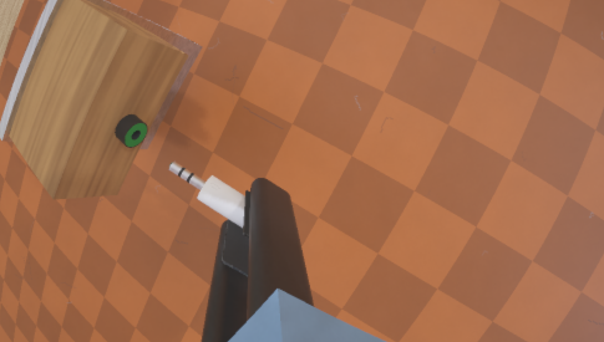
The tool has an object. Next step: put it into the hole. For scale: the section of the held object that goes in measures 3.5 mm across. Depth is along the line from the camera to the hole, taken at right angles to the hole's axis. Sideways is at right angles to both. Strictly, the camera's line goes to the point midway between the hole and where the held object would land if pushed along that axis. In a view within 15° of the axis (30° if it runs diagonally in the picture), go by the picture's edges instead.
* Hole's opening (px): [135, 135]
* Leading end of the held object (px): [170, 164]
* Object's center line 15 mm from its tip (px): [207, 188]
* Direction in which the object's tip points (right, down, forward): [-0.85, -0.53, 0.08]
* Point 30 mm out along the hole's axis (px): [191, 183]
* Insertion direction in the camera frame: [-0.75, -0.55, 0.36]
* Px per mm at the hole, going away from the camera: 1.7
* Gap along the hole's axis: 19.6 mm
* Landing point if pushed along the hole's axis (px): [136, 134]
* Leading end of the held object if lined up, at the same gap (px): [170, 165]
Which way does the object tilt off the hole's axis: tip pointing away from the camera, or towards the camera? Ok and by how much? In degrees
16 deg towards
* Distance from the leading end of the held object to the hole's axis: 0.3 mm
